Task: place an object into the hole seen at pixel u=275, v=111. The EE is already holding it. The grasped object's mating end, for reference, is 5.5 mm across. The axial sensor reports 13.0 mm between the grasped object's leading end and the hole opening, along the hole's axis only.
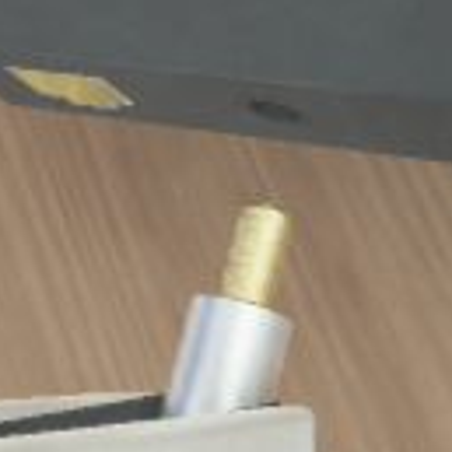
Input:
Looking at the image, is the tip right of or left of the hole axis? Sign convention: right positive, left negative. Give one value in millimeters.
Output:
2.0

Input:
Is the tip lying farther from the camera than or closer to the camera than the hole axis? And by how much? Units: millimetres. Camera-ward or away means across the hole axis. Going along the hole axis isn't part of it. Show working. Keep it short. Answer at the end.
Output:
Tip at [269, 207], hole at [275, 111]
Gap along the axis ≈ 13.0 mm
Pushed straight in, it lands at [301, 87]
Its miss has a component of 29.8 px closer to the camera
Scale that way ≈ 2.71 px/mm
Offset = 29.8 / 2.71 = 11.0 mm
Answer: closer, 11.0 mm

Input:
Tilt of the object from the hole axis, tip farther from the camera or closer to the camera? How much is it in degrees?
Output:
0 degrees
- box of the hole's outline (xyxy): [249, 101, 301, 121]
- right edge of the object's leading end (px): [288, 212]
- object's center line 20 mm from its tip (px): [219, 398]
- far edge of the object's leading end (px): [268, 211]
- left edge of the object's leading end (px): [251, 202]
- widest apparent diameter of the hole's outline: 54 px
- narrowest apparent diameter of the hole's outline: 15 px
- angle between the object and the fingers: 73 degrees
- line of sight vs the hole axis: 74 degrees
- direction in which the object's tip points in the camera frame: [0.25, -0.95, 0.17]
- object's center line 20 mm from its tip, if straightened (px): [218, 398]
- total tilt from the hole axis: 0 degrees
